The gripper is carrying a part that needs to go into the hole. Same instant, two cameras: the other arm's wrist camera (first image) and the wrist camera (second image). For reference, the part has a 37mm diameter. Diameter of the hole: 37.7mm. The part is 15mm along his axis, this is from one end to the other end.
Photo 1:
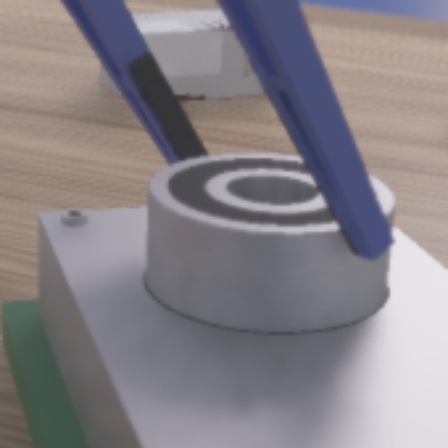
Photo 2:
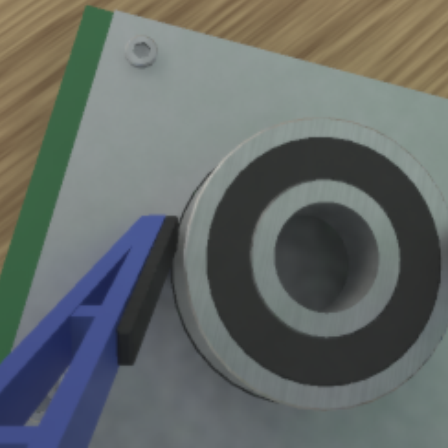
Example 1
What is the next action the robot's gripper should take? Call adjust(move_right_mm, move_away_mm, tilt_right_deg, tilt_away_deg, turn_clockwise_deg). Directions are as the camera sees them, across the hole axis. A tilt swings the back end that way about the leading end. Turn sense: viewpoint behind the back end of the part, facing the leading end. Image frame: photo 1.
adjust(0.0, -0.1, 0, 0, 0)
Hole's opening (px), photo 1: (266, 281)
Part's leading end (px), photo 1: (266, 280)
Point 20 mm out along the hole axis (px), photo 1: (274, 156)
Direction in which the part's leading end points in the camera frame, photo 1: [-0.08, 0.96, 0.27]
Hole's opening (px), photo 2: (302, 264)
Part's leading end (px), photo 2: (302, 263)
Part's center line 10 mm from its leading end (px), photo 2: (318, 258)
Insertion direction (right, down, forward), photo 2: [-0.24, 0.32, 0.92]
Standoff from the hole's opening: 0.2 mm
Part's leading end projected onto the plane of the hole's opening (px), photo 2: (301, 263)
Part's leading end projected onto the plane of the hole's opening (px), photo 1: (266, 281)
